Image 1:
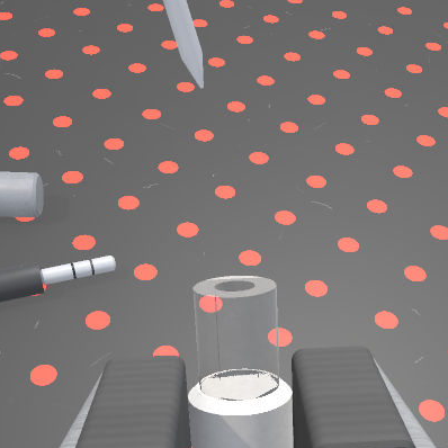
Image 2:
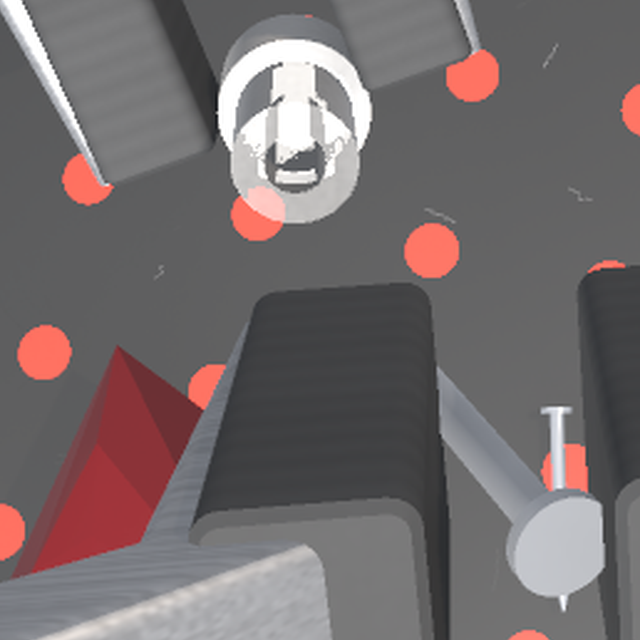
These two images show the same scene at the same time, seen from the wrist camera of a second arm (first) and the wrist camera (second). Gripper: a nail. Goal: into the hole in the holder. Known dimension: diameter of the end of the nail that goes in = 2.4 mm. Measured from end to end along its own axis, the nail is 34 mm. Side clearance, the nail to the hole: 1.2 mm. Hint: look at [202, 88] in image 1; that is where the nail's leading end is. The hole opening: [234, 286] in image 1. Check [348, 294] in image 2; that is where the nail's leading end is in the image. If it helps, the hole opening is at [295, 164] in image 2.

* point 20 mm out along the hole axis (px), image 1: [226, 110]
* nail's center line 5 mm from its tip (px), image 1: [187, 42]
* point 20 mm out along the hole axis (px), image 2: [296, 259]
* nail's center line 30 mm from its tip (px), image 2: [531, 508]
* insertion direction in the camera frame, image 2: [-0.17, -0.34, 0.92]
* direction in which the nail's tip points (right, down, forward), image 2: [-0.43, -0.31, 0.85]
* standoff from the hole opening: 22.4 mm
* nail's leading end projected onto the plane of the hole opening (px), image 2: [339, 182]
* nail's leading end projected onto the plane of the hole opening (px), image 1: [213, 281]
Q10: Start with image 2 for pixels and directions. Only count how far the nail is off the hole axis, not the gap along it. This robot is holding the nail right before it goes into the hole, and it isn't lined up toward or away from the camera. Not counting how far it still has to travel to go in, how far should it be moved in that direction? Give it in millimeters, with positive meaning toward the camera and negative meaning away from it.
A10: +1.7 mm
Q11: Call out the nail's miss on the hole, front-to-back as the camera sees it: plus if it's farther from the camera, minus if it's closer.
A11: +1.7 mm
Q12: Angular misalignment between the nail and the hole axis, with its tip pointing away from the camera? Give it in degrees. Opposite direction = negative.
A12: 0.3
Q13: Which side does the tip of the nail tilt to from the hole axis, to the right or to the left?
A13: left
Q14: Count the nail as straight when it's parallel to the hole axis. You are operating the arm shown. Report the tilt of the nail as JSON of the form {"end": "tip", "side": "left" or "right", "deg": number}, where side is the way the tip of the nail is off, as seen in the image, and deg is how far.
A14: {"end": "tip", "side": "left", "deg": 15.8}
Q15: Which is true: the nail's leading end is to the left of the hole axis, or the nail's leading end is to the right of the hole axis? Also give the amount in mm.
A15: right, 3.3 mm
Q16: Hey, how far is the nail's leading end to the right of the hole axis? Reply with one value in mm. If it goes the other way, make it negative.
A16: 3.3
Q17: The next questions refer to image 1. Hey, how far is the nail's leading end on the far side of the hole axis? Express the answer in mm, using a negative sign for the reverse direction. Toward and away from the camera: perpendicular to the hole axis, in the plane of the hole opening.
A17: 2.7
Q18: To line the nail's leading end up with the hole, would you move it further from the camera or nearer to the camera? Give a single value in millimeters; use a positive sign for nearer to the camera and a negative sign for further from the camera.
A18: 2.7
